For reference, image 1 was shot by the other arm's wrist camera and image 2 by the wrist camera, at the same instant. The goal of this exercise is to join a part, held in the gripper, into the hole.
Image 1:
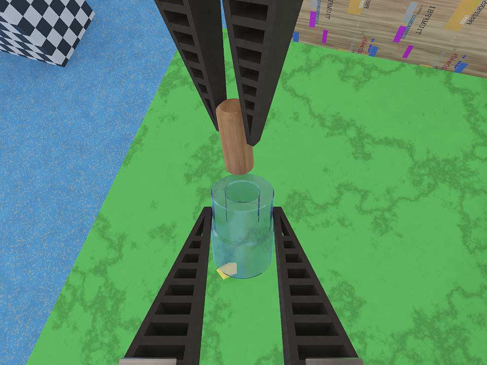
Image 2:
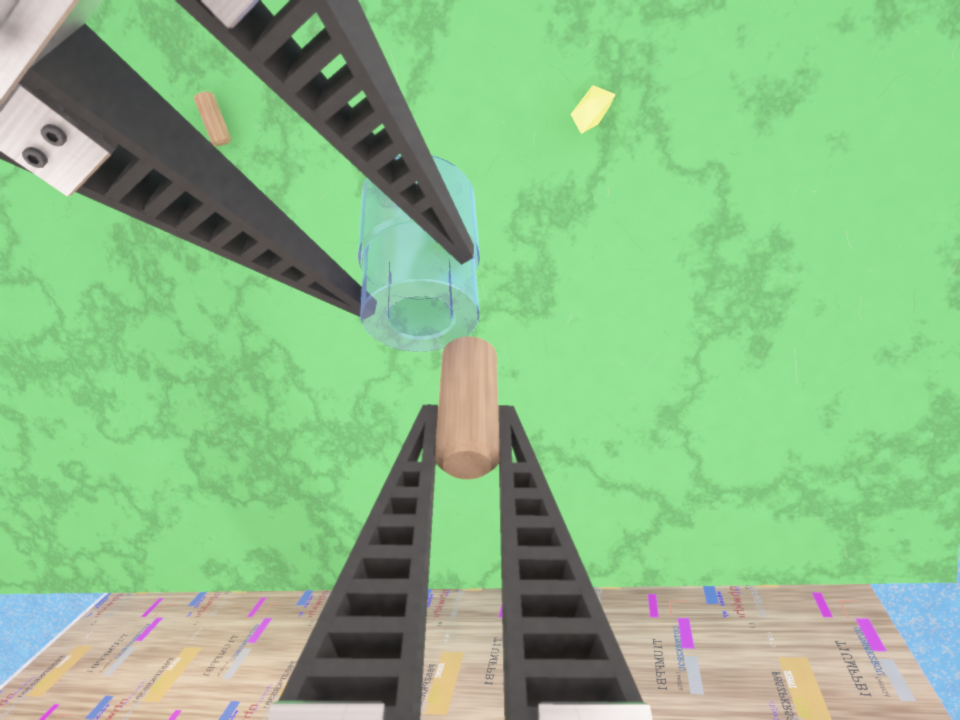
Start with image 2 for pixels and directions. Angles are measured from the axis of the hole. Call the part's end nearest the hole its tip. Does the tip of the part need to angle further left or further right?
Further left
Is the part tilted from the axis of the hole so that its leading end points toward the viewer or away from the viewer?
away
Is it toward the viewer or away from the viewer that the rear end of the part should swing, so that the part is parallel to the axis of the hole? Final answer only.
away
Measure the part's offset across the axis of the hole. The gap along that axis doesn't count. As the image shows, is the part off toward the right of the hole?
Yes
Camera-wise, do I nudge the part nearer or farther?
nearer
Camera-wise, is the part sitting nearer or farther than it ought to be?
farther
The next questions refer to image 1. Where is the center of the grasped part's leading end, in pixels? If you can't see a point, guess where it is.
(239, 167)
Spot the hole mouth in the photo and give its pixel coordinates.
(242, 190)
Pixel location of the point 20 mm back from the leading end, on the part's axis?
(236, 137)
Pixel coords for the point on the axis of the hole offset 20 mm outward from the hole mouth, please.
(242, 154)
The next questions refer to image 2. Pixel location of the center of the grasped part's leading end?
(469, 351)
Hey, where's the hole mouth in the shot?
(420, 319)
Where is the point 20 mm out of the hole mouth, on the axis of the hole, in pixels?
(421, 386)
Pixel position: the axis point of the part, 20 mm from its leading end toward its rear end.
(468, 406)
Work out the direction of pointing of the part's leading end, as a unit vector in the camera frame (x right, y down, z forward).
[0.00, -0.69, 0.72]
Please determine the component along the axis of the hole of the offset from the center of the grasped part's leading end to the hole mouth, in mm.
1.4
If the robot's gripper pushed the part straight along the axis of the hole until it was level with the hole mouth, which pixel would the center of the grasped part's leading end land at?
(469, 347)
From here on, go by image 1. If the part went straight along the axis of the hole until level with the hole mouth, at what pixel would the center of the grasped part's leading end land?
(239, 169)
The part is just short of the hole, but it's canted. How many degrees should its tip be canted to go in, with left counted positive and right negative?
+4°
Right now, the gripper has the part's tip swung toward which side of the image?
Right
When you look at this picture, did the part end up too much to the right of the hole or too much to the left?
left
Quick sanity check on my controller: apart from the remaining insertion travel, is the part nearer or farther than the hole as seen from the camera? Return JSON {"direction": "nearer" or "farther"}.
{"direction": "farther"}
